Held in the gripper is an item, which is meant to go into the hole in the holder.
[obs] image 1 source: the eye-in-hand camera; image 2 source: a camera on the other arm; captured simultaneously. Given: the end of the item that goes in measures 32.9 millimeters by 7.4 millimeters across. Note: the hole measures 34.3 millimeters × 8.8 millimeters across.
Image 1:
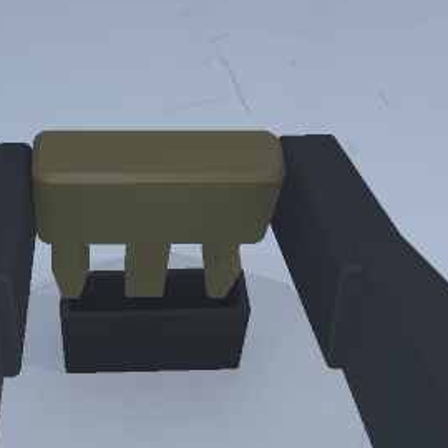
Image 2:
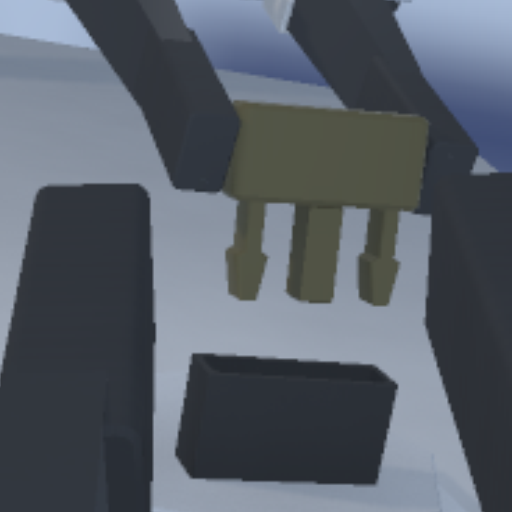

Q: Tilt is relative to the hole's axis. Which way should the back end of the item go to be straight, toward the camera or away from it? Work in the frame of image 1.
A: Away from the camera, by 6°.
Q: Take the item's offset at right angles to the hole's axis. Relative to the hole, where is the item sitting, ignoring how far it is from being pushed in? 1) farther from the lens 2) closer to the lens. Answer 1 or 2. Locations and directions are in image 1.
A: 2
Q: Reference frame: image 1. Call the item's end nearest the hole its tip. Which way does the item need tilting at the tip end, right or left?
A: Right
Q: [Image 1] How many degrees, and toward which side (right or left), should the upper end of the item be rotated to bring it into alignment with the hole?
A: 3° to the left
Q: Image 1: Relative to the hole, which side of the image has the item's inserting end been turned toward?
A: Left
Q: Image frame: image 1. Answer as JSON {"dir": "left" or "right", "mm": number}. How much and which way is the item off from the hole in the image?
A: {"dir": "left", "mm": 2}
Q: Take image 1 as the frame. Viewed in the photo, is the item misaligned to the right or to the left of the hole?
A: Left
